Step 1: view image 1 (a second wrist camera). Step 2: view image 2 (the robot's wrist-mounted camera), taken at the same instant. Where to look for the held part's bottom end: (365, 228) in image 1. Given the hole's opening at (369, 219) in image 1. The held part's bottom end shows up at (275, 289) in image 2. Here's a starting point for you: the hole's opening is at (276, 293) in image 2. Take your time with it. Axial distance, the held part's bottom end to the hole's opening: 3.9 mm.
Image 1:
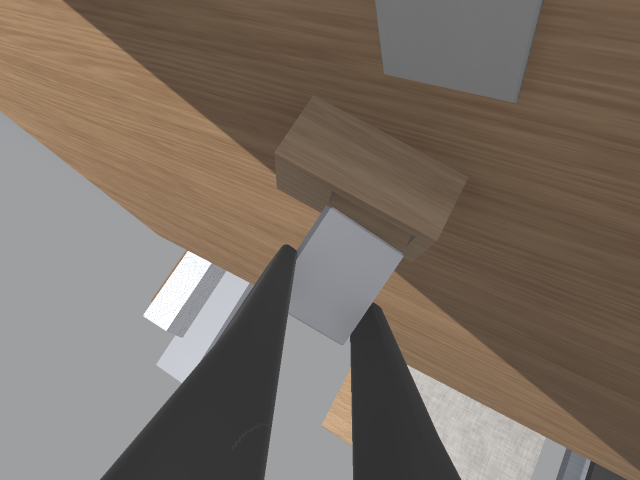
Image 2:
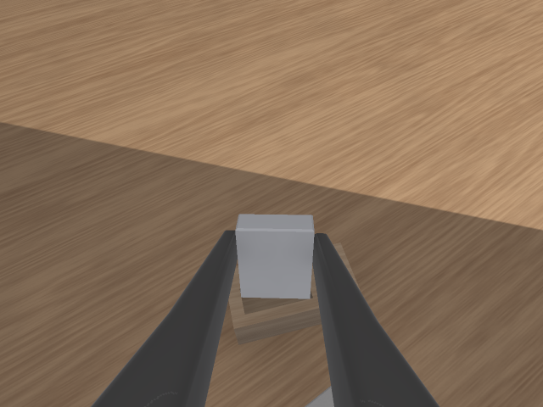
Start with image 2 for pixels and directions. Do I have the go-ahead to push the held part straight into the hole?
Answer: No. Tilt the held part's rear end 21 degrees nearer to the camera, pivoting on its leading end. Turn it 16 degrees anticlockwise, as seen from its rear end. Then guide it straight in.
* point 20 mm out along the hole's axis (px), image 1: (344, 265)
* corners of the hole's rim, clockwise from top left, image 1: (331, 190), (415, 236), (405, 247), (328, 204)
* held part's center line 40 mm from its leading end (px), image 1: (305, 318)
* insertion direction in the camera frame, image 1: [0.49, -0.82, 0.28]
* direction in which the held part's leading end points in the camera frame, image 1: [0.55, -0.83, -0.07]
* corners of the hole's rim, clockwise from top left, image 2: (239, 288), (305, 273), (313, 297), (244, 314)
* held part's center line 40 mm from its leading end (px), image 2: (275, 222)
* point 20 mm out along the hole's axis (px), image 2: (276, 275)
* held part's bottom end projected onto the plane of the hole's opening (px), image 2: (275, 293)
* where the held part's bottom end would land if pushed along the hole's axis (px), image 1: (370, 220)
